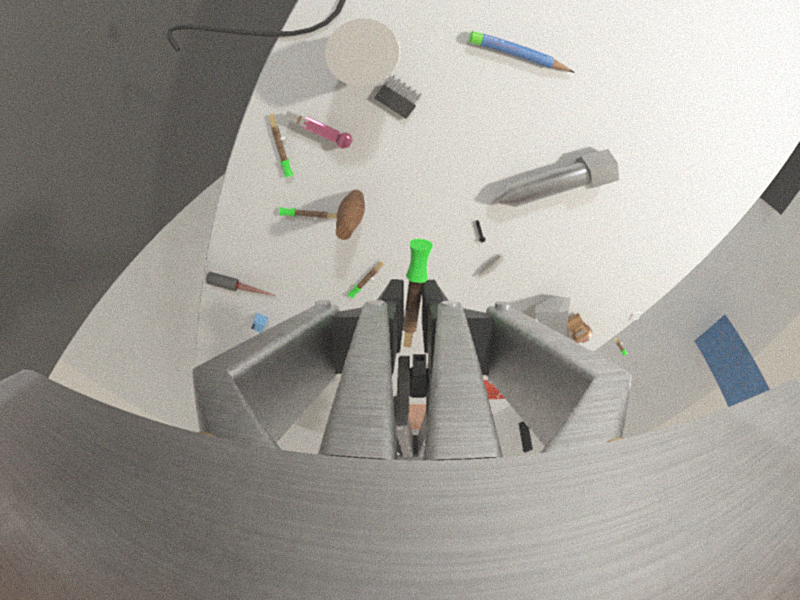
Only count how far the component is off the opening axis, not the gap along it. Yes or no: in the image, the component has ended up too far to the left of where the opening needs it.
Yes
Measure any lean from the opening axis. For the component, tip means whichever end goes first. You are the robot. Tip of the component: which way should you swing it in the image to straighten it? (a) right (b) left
a
